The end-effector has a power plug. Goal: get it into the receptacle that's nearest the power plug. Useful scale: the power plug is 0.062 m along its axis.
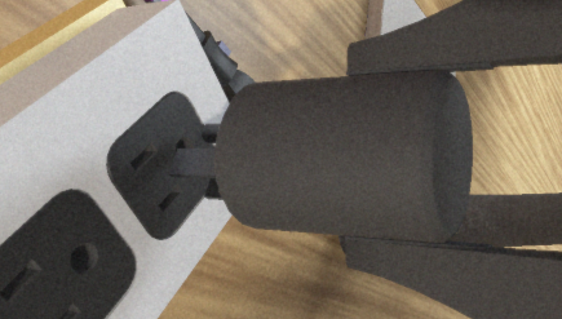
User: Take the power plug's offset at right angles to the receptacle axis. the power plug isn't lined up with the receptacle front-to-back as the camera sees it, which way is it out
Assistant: back, away from the camera
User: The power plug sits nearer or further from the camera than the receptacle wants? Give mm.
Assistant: Further, 2.0 mm.
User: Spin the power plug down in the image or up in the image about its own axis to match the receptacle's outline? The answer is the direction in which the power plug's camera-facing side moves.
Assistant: up
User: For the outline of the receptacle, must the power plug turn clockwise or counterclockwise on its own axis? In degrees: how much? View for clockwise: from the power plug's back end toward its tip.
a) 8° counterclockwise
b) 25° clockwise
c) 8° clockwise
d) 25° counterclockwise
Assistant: b
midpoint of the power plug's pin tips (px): (199, 155)
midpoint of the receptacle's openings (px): (171, 164)
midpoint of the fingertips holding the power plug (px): (349, 155)
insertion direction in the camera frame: [-0.91, -0.01, 0.42]
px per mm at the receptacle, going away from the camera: 3.2
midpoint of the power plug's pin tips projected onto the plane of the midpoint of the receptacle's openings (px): (177, 155)
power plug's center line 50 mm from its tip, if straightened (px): (397, 156)
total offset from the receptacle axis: 3.0 mm
